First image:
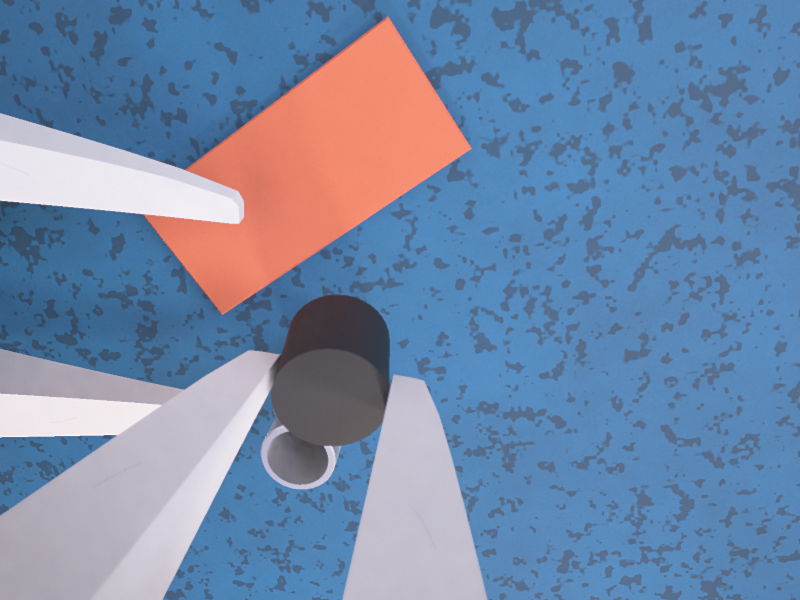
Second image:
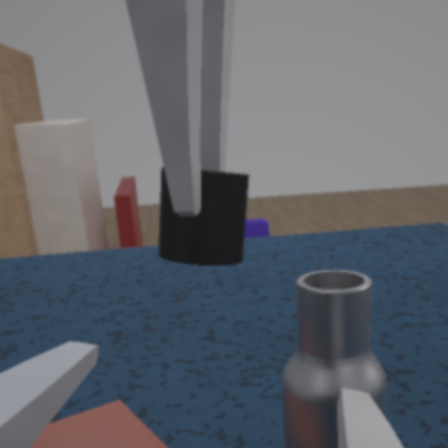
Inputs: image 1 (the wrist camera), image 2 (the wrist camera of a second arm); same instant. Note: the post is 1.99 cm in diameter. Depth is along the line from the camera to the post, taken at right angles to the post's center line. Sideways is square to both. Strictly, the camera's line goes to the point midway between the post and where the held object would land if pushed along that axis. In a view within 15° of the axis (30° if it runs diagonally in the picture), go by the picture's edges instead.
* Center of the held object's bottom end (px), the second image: [200, 257]
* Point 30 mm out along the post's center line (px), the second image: [333, 164]
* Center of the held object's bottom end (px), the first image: [339, 339]
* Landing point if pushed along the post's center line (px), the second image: [202, 272]
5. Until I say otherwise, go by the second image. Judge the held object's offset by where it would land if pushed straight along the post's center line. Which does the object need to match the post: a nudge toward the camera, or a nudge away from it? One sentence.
It needs a nudge toward the camera.
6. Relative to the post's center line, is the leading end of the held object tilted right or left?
Left
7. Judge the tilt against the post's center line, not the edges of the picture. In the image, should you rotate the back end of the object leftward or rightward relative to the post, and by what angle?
Leftward, 7.3°
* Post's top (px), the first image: [297, 458]
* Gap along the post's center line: 4 mm
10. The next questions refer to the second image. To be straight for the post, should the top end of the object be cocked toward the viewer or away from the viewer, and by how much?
Toward the viewer, 5.8°
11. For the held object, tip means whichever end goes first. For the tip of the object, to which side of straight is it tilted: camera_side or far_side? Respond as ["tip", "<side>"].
["tip", "camera_side"]
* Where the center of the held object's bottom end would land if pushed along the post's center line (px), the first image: [342, 332]
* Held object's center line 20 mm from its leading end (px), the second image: [204, 185]
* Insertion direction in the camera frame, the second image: [0.03, 0.94, 0.35]
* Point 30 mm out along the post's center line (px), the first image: [264, 536]
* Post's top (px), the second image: [333, 280]
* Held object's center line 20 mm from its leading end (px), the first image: [332, 388]
